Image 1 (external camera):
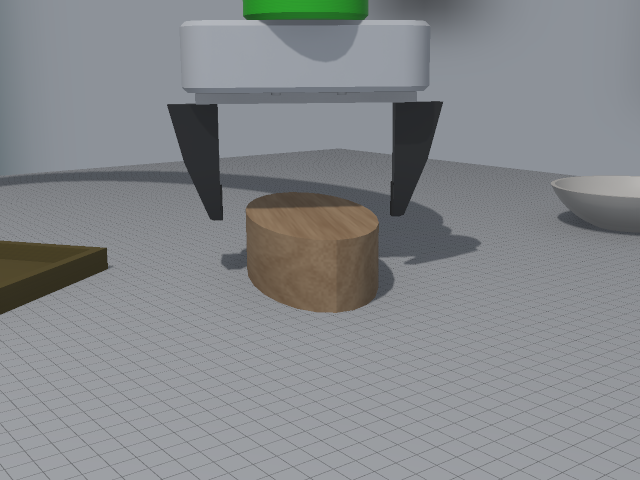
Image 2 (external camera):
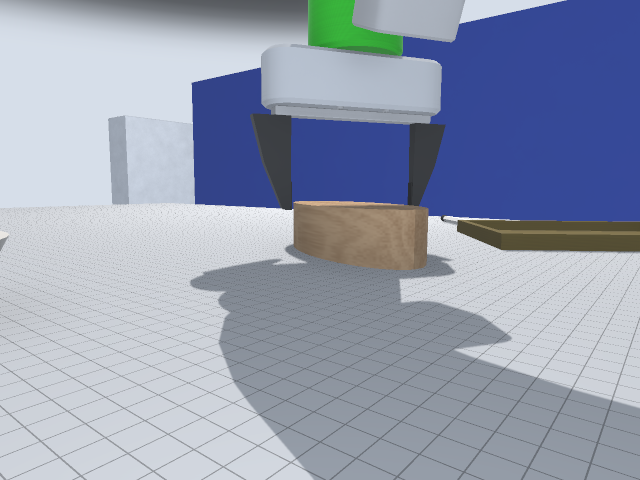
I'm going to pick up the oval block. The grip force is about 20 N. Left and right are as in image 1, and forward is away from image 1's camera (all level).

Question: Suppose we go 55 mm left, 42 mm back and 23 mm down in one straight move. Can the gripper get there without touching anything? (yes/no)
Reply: no
